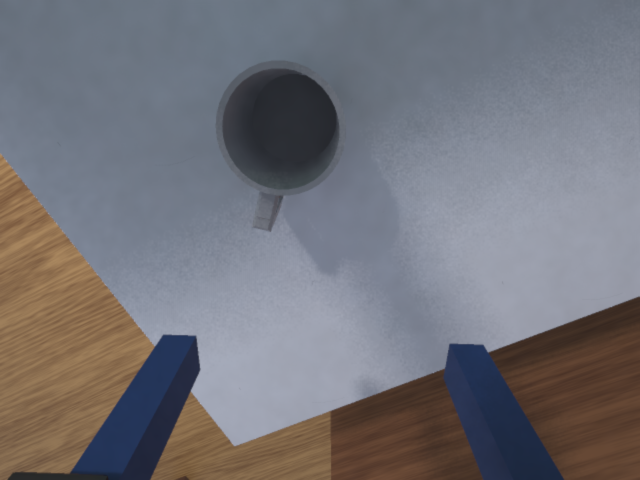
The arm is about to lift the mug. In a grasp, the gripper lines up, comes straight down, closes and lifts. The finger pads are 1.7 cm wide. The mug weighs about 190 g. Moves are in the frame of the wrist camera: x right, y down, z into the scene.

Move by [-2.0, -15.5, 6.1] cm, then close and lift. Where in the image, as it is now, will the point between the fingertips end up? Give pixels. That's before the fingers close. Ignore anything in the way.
[285, 51]

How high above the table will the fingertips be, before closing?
5.6 cm

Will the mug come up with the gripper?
No
